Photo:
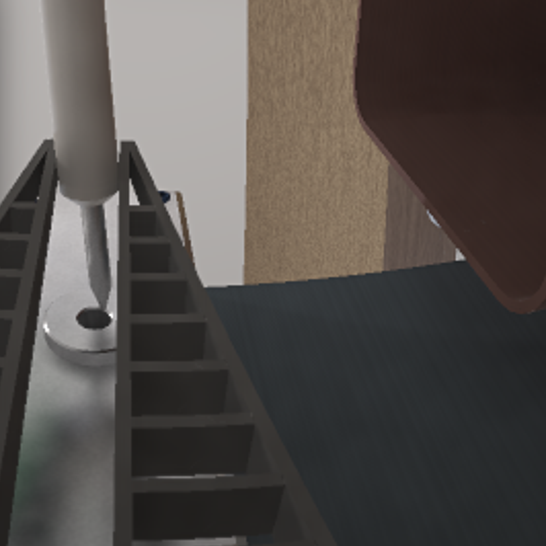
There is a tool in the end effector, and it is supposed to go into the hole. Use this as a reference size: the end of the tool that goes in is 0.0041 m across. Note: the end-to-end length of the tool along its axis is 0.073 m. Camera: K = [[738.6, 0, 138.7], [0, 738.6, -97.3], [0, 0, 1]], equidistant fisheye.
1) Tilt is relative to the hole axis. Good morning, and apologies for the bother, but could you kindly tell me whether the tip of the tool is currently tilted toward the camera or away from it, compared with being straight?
Toward
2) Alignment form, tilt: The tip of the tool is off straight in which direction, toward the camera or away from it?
The tip is off straight by 8° toward the camera.
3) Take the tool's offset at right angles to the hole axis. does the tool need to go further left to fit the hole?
yes
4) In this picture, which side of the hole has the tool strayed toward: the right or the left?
It has strayed toward the right.
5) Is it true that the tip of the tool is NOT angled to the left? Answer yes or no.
yes
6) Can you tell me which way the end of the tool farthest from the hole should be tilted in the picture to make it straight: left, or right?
Right
